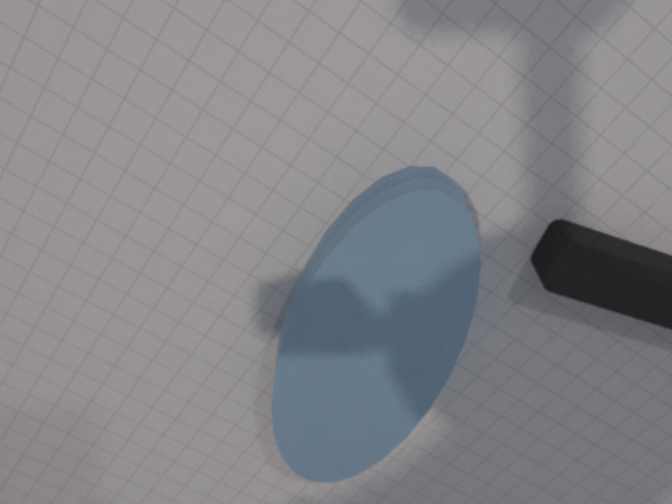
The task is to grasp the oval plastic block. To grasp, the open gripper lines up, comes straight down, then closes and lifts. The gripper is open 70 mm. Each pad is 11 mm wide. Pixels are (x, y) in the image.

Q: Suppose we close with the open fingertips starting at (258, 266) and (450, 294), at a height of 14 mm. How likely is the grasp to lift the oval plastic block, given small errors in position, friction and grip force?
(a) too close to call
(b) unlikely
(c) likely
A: b
